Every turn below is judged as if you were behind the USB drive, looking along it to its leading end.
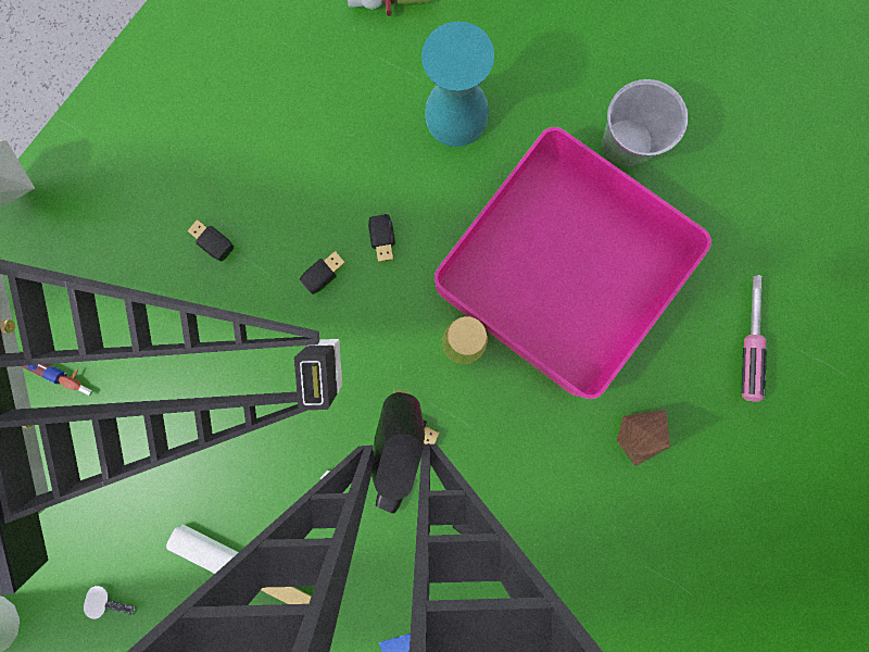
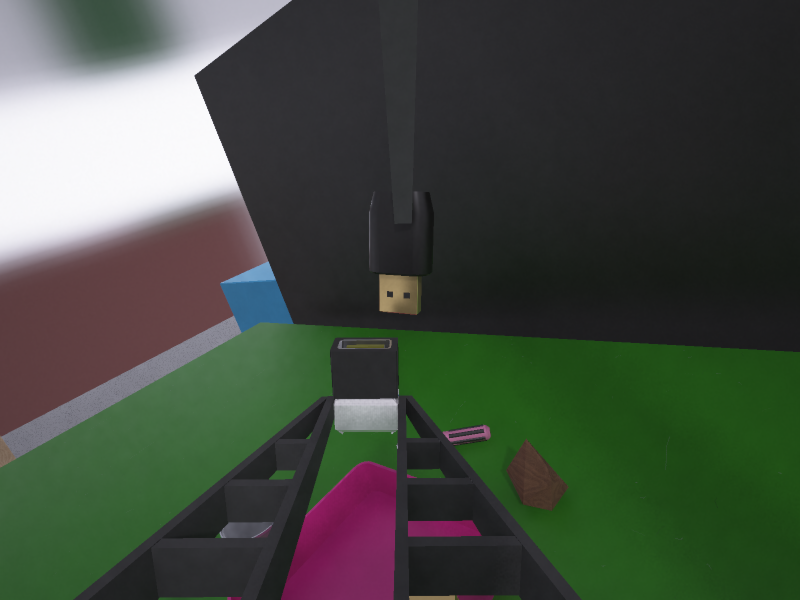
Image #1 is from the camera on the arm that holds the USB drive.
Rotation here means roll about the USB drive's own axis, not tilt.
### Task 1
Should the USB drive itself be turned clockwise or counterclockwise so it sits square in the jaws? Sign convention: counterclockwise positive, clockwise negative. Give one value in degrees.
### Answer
16.4

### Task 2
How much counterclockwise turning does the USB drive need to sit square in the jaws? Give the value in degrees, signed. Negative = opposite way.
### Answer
16.4
